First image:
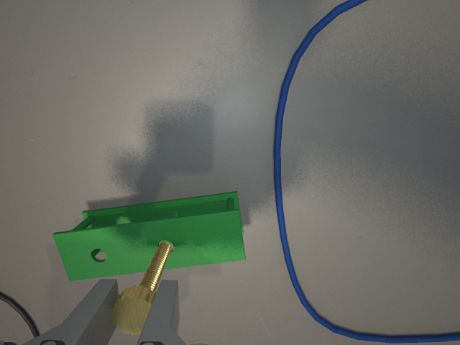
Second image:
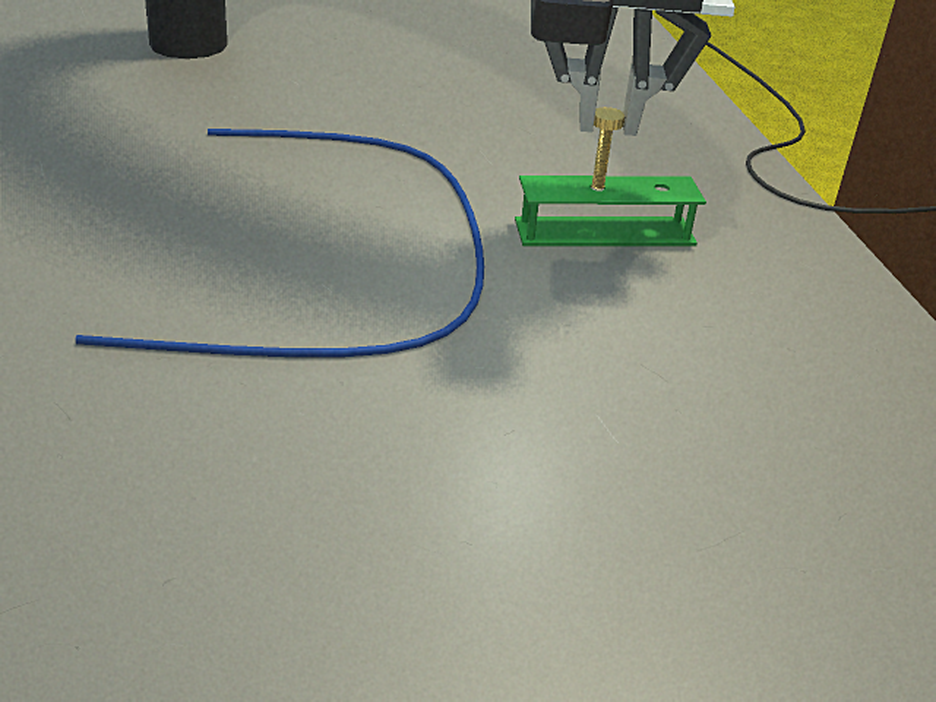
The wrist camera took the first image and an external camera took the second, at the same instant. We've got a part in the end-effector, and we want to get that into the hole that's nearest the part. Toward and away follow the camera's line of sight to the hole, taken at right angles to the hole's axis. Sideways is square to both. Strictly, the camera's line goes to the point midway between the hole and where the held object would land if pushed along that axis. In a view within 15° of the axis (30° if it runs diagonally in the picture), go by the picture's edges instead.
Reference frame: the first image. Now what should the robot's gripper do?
It's lined up and straight, so guide it straight in.
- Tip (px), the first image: (165, 247)
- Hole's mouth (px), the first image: (165, 247)
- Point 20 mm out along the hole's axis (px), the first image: (155, 269)
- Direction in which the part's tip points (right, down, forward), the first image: [0.00, -0.25, 0.97]
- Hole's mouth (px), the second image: (597, 187)
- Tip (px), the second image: (597, 186)
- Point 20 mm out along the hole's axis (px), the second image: (602, 157)
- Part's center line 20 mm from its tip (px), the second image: (602, 156)
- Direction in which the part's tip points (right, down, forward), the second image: [-0.07, 0.80, 0.59]
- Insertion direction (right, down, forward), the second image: [-0.07, 0.80, 0.59]
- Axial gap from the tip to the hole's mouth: 0 mm
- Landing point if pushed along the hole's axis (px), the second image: (597, 187)
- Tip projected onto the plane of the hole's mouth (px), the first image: (165, 247)
